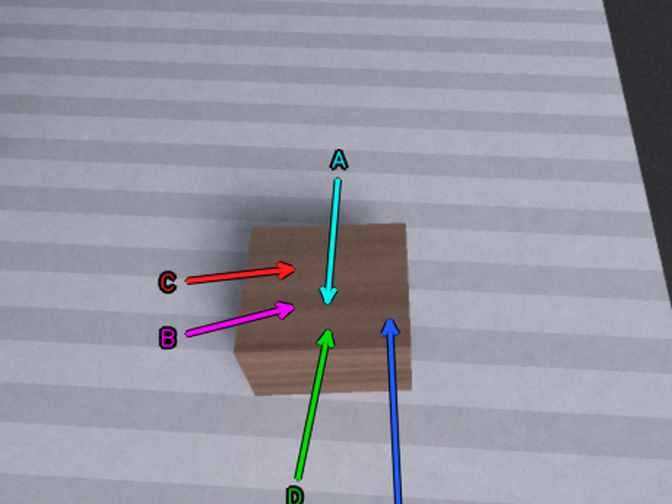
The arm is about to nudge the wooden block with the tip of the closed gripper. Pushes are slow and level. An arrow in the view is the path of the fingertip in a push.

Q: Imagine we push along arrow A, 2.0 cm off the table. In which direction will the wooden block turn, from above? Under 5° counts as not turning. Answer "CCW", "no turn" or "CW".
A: no turn

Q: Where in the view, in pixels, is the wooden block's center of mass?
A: [331, 308]

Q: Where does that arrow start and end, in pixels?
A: From [337, 180] to [327, 301]
